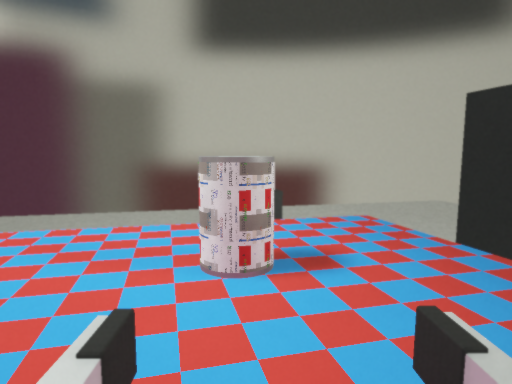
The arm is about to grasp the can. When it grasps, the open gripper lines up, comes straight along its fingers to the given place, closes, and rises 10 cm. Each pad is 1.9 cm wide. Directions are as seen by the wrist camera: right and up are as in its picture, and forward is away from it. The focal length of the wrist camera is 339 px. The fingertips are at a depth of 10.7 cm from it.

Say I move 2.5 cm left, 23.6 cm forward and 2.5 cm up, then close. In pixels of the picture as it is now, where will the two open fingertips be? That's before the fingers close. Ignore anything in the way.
(194, 213) and (281, 212)

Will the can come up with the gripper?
Yes.
